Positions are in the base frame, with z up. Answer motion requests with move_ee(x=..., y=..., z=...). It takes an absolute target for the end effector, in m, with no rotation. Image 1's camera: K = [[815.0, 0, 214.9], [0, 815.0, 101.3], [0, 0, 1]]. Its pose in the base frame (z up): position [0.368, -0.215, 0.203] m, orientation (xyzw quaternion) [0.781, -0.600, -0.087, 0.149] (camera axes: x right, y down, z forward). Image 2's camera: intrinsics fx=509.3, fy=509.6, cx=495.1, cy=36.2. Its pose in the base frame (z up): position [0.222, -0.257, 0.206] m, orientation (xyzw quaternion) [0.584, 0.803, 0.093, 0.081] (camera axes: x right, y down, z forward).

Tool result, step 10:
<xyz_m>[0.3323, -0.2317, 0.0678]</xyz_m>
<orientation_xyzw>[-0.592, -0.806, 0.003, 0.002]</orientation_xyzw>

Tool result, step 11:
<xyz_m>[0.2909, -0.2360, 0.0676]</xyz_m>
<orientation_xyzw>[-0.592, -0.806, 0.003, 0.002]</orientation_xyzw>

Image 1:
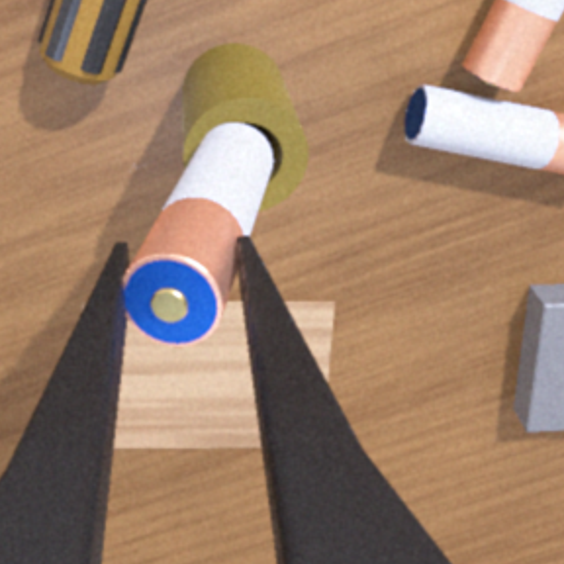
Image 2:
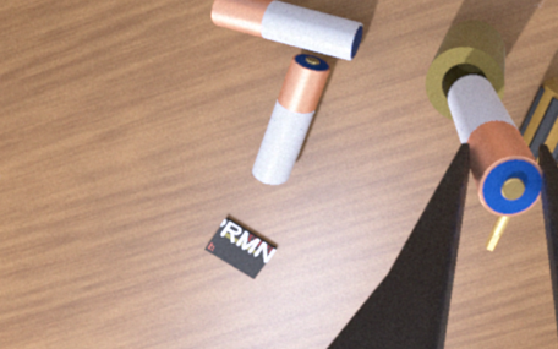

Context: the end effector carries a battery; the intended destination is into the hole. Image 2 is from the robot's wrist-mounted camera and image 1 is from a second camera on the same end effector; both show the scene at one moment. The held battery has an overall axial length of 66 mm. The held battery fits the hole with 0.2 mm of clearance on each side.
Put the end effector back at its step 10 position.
move_ee(x=0.3323, y=-0.2317, z=0.0678)
